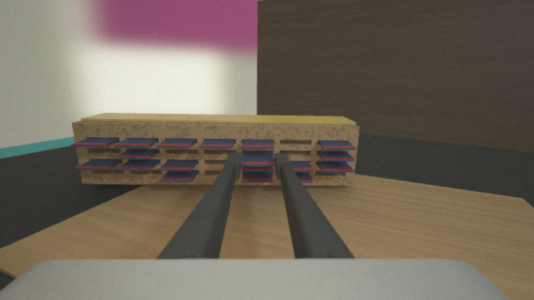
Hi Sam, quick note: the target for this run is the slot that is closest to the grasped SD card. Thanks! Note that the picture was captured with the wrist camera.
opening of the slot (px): (257,152)
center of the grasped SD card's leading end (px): (258,152)
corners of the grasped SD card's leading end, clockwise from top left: (243,151), (273,151), (272,154), (243,153)
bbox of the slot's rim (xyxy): [241, 149, 273, 154]
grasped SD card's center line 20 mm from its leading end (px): (258,160)
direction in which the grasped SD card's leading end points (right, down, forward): [-0.03, -0.26, 0.96]
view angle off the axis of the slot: 16°
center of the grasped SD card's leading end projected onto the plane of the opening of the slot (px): (258,152)
